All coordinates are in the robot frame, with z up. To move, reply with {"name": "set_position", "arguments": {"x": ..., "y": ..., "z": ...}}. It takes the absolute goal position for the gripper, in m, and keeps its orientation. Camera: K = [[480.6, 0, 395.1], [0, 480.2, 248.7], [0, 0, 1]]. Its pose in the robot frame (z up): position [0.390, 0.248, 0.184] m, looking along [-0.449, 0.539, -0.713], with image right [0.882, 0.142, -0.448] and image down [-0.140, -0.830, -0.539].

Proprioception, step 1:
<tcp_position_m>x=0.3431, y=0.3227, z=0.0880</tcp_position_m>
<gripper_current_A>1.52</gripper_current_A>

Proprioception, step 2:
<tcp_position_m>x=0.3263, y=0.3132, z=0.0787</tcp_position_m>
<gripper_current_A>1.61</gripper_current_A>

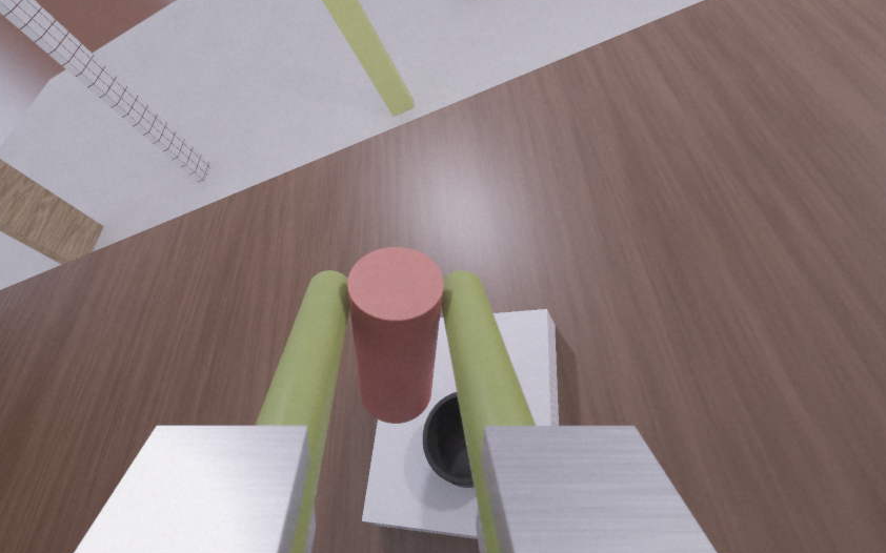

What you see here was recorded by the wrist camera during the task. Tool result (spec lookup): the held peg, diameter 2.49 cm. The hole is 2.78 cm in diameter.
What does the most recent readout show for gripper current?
1.61 A
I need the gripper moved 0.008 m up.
{"name": "set_position", "arguments": {"x": 0.3263, "y": 0.3132, "z": 0.0867}}
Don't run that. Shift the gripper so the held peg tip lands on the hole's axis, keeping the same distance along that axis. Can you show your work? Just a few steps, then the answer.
Now at x=0.3263, y=0.3132, z=0.0787
Move by x=0.0179, y=-0.0095, z=0.0000
x: 0.3263 + 0.0179 = 0.3442
y: 0.3132 - 0.0095 = 0.3037
z: 0.0787 + 0.0000 = 0.0787
=> {"name": "set_position", "arguments": {"x": 0.3442, "y": 0.3037, "z": 0.0787}}
